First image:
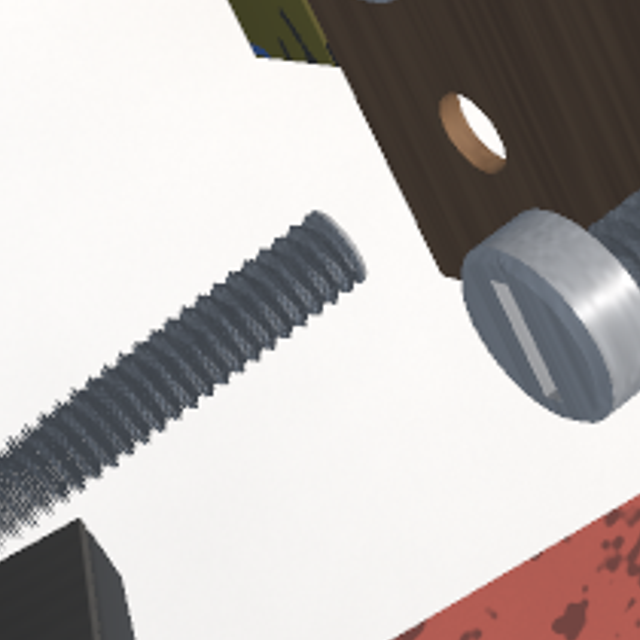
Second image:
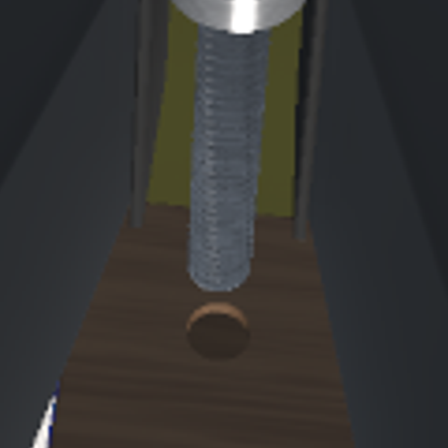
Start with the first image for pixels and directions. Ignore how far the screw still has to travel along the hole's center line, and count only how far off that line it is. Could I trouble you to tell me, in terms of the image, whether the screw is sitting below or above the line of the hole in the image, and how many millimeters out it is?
Below, 0.8 mm
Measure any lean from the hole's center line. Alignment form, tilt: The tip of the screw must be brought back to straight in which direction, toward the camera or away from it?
The tip must be brought back 5° away from the camera.
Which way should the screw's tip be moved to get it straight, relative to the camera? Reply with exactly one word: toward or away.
away
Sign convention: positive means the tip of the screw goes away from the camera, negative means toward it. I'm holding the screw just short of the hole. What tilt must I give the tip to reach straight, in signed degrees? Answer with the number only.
5
